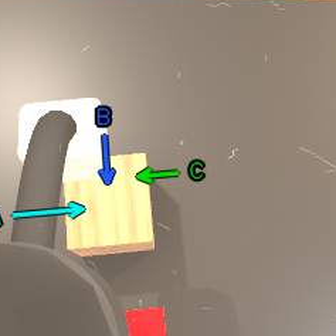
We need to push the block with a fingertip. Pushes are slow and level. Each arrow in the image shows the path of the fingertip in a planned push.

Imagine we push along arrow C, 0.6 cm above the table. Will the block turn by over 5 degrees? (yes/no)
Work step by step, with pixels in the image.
The push goes from (176, 173) to (138, 176).
In the image, it goes mostly left.
The center of mass is at (111, 207). Projected to the push's height, it's at (114, 212).
The push's line passes above the center of mass.
Pushing left, above the center of mass, turns it counterclockwise.
Answer: yes
